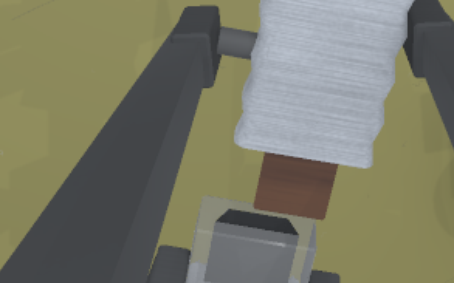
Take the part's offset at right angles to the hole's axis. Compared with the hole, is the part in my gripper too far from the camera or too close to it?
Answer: It's too close to the camera.
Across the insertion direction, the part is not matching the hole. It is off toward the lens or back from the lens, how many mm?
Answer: Toward the lens, 2.4 mm.
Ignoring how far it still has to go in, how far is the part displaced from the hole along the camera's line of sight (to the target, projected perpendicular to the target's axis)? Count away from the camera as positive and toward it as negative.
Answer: -2.4 mm
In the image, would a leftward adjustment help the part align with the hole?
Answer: Yes
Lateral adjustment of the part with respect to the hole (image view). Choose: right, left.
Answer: Left
